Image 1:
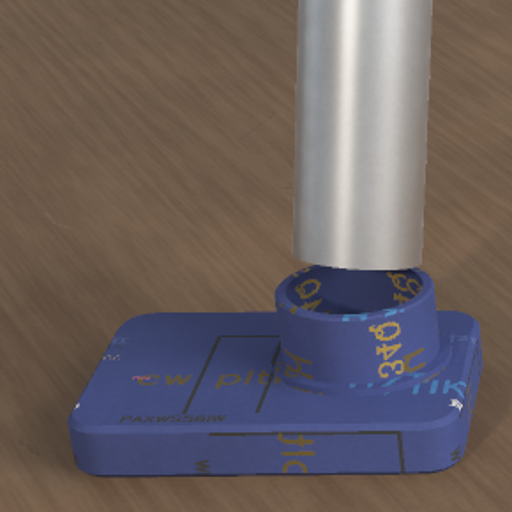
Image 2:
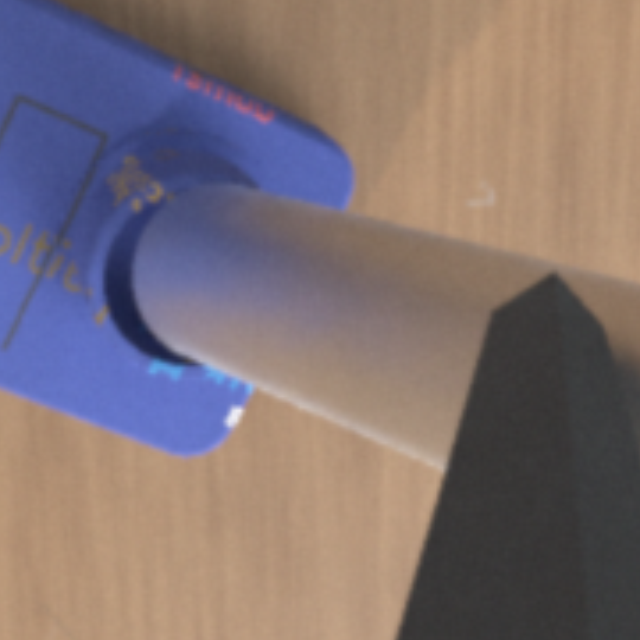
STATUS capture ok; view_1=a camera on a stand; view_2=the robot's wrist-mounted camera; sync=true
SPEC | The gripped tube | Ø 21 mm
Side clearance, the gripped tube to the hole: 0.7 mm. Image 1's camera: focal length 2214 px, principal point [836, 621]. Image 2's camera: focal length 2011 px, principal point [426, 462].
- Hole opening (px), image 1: [354, 287]
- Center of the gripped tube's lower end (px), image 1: [357, 258]
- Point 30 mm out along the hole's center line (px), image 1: [335, 111]
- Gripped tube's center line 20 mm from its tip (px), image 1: [361, 136]
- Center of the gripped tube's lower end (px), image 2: [216, 272]
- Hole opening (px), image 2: [196, 278]
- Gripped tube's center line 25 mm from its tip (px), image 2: [308, 303]
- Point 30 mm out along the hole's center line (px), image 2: [254, 365]
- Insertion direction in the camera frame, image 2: [-0.31, -0.39, 0.87]
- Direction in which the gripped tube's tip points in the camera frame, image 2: [-0.48, -0.22, 0.85]
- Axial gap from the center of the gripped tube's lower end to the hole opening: 4 mm
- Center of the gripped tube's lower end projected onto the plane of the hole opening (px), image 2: [209, 261]
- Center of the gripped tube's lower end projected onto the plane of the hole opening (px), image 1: [359, 281]

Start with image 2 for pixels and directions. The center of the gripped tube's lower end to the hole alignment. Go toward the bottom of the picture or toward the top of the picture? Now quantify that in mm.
2 mm down

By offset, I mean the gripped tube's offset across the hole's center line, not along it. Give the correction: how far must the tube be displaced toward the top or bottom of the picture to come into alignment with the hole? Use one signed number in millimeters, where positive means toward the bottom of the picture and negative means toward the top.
+2 mm

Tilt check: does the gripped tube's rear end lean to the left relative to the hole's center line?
No

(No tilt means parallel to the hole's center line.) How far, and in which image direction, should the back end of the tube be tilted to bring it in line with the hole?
11.3° to the left

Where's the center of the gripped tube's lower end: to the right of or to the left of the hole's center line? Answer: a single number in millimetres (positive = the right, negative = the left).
2

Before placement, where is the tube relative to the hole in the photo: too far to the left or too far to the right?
It's too far to the right.

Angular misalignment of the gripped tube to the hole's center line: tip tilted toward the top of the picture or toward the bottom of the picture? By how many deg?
8.5° down

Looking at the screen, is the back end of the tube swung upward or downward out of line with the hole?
upward
